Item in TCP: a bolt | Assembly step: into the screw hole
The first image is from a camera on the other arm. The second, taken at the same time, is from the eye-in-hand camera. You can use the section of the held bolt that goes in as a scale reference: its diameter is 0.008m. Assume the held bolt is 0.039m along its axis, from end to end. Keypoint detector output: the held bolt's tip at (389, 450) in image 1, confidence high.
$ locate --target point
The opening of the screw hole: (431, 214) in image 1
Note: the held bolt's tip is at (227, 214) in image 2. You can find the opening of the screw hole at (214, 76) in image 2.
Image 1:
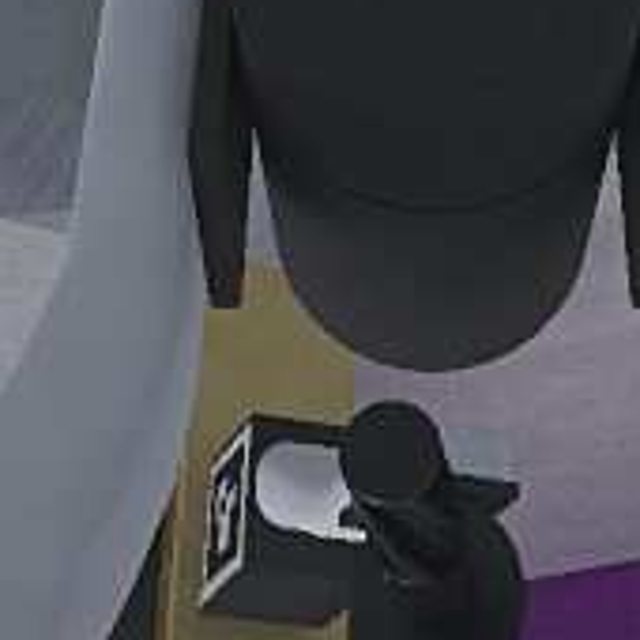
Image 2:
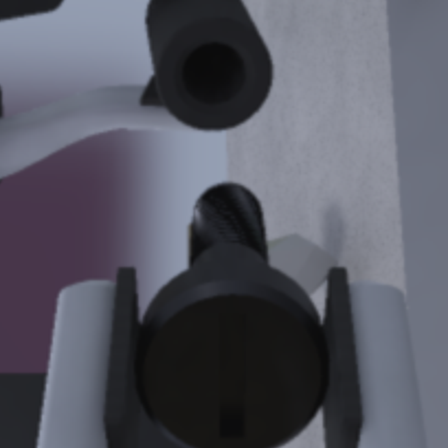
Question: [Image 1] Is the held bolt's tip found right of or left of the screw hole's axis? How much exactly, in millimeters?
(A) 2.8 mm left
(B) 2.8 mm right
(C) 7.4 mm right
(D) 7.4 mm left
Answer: A

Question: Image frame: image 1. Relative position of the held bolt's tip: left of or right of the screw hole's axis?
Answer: Left

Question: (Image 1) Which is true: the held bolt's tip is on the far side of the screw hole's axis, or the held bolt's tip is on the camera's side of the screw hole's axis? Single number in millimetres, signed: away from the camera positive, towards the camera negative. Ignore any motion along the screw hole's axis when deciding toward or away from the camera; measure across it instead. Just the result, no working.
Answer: -2.9

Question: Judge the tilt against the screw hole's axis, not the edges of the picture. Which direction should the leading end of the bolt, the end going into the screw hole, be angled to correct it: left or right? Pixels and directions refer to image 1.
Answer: right

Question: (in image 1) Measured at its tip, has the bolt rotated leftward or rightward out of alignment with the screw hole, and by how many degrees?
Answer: Leftward, 6°

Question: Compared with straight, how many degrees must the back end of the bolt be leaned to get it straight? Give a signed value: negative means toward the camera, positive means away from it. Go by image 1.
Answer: +6°
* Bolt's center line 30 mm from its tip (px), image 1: (432, 573)
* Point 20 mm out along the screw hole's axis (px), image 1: (429, 322)
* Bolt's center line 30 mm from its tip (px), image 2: (231, 327)
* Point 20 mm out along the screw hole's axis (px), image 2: (231, 123)
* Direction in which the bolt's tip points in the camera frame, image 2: [-0.02, -0.29, 0.96]
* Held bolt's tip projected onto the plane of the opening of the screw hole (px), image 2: (195, 94)
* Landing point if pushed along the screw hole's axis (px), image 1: (381, 266)

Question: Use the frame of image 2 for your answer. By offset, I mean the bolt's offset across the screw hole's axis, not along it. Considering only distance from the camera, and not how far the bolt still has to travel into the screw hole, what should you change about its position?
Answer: Move it closer to the camera

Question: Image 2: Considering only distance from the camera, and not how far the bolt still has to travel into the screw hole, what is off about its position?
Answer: It is too far from the camera

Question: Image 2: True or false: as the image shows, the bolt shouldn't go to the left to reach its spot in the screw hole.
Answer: True

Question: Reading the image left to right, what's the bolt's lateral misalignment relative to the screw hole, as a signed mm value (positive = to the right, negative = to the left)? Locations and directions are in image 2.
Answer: -3.6 mm
